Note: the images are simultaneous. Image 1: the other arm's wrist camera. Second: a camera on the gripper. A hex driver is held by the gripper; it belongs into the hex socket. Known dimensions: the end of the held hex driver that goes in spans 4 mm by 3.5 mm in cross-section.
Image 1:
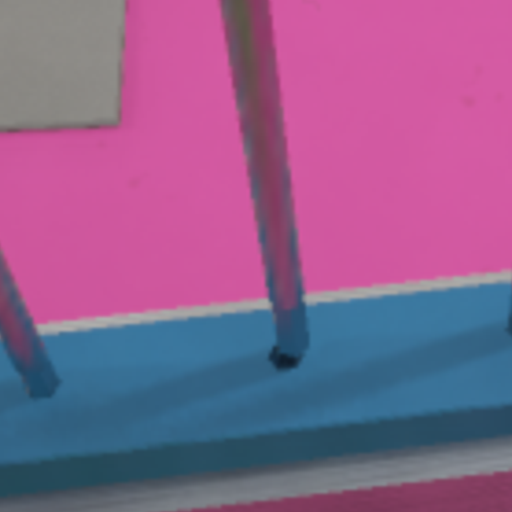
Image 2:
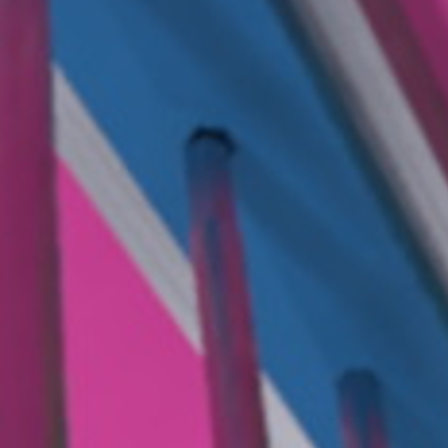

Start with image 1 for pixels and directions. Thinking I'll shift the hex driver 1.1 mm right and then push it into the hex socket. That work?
No. That move goes the wrong way. Roll the hex driver 22.9° counterclockwise, as seen from its tail end. Move the hex driver 1.1 mm left. Then guide it straight in.
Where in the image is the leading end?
(293, 343)
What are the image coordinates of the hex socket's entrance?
(285, 356)
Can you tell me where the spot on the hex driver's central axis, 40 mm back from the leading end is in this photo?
(258, 96)
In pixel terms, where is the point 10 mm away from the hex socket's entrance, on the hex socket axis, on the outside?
(278, 306)
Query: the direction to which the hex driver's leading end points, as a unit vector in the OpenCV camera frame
[0.00, 0.44, 0.90]
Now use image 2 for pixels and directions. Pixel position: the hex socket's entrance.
(210, 147)
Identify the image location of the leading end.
(206, 157)
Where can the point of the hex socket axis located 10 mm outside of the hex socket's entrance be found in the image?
(219, 230)
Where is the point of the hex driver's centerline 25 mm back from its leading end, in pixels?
(233, 376)
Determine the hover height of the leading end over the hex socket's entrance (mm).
2.5 mm
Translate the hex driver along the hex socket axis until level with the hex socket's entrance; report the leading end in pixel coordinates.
(204, 137)
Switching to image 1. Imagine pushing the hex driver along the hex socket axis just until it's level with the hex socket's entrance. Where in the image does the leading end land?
(295, 355)
